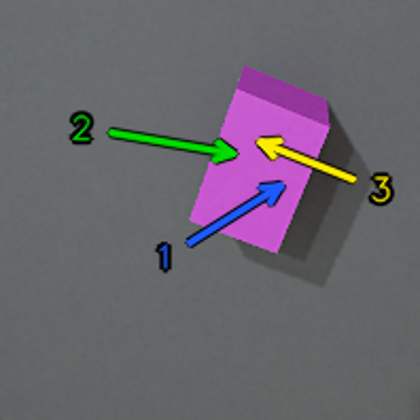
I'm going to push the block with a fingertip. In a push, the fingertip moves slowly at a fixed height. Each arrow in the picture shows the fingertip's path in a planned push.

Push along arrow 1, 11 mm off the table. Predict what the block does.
It slides, and turns counterclockwise by about 25° (seen from above).

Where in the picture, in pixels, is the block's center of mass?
(260, 157)

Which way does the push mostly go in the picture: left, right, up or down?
right
